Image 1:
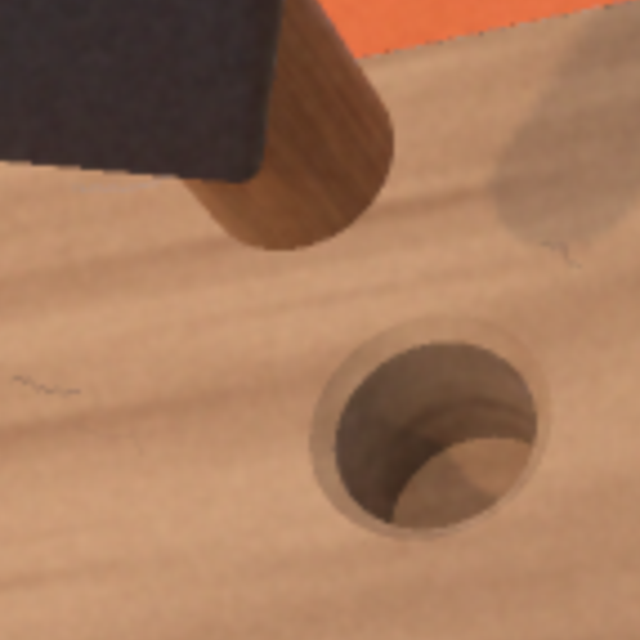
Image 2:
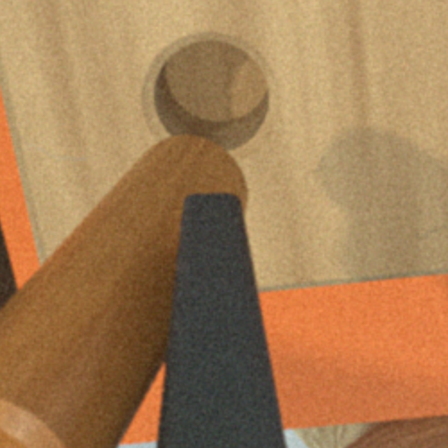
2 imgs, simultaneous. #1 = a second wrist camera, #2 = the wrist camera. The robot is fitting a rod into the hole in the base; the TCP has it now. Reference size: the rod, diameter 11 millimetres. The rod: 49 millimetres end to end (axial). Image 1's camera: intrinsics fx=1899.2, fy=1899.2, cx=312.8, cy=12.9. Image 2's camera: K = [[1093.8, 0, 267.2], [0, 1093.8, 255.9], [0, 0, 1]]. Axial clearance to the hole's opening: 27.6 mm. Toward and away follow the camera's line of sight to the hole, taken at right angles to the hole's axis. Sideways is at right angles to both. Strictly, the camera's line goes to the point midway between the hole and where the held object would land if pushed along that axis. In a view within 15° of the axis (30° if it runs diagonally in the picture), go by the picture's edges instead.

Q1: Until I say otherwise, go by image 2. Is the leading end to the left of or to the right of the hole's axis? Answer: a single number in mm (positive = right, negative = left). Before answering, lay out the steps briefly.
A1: Leading end at (192, 188), hole at (210, 101)
Gap along the axis ≈ 27.6 mm
Pushed straight in, it lands at (211, 105)
Its miss has a component of 2.0 px right
Scale that way ≈ 8.66 px/mm
Offset = 2.0 / 8.66 = 0.2 mm
Final answer: 0.2
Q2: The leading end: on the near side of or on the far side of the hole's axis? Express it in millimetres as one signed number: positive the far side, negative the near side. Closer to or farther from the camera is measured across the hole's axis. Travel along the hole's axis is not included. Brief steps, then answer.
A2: Image 2: leading end at (192, 188), hole at (210, 101)
Image 1: leading end at (302, 165), hole at (428, 422)
Let g be the gap along the axis, d the offset away from image 2's camera, and s the offset to the right in image 2
s ≈ 0.2 mm
In image 2 it looks 8.3 mm out along the axis: 0.28 g + 0.96 d = 8.3
In image 1 it looks 15.0 mm out along the axis: 0.55 g - 0.57 d + 0.61 s = 15.0
Solving: g = 27.7 mm, d = 0.6 mm
Final answer: 0.6
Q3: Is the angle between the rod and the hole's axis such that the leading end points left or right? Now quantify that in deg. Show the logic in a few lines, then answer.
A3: Leading end at (192, 188)
30 mm back along its center line: (88, 334)
If it were straight, that would be at (156, 342)
The difference has a component of 68.4 px left
At about 14.81 px/mm, that's 68.4 / 14.81 = 4.6 mm
Its tail end leans asin(4.6 / 30) = 9° that way, so its leading end points right
Final answer: right, 9°
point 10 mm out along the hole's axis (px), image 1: (384, 340)
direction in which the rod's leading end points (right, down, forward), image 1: [0.34, 0.52, 0.79]
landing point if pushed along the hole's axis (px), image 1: (437, 420)
